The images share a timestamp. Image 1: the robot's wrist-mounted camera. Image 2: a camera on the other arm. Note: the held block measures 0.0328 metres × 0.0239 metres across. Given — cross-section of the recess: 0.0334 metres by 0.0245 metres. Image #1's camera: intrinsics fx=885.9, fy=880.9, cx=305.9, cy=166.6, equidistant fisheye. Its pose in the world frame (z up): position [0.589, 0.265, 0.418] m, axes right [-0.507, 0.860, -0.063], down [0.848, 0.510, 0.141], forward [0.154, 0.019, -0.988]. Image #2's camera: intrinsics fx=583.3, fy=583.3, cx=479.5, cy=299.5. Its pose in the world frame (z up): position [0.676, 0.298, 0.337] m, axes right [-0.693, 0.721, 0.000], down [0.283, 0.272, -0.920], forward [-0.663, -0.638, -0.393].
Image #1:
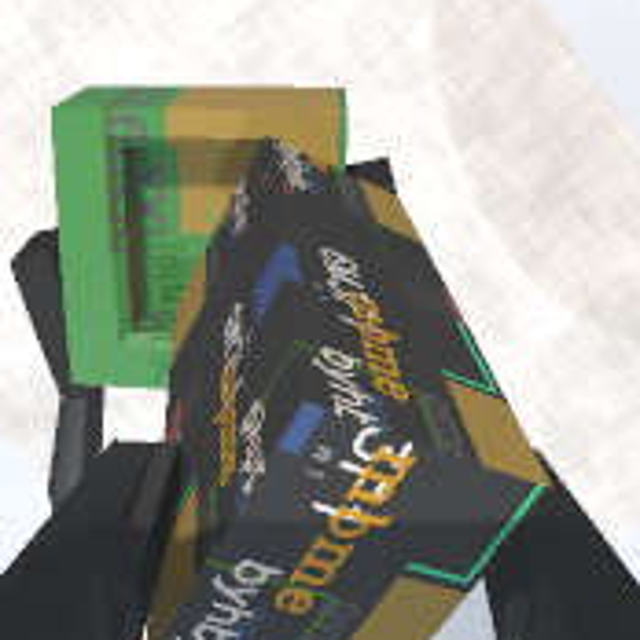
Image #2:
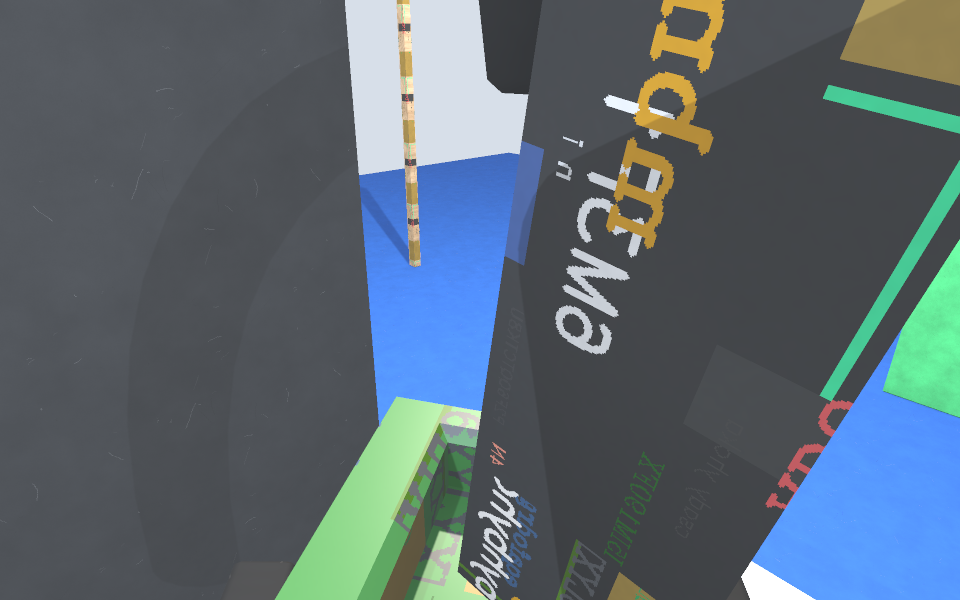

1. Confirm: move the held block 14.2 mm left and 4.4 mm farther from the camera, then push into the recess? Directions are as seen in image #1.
Not yet. Swing the held block's tail end 7° left, pivoting on its tip. Roll it 26° counterclockwise, as seen from its tail end. Then make that move, and guide it straight in.
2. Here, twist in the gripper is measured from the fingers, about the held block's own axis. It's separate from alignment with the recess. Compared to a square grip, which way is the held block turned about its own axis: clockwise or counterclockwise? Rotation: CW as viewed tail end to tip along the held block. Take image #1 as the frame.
clockwise
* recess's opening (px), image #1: [196, 248]
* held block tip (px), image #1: [285, 253]
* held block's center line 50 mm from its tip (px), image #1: [314, 429]
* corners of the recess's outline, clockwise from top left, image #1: [119, 149], [270, 151], [270, 341], [129, 336]
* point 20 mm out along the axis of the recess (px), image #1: [175, 293]
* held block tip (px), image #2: [615, 546]
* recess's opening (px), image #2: [499, 533]
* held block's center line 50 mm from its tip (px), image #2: [767, 171]
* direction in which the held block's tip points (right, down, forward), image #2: [-0.10, 0.82, 0.56]
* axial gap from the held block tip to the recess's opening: 1.9 mm
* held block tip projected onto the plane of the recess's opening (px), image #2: [613, 556]
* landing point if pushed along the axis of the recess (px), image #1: [286, 249]
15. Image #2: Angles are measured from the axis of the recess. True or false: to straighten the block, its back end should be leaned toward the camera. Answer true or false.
false
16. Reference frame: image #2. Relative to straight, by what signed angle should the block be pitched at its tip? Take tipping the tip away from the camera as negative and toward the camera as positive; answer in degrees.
+4°
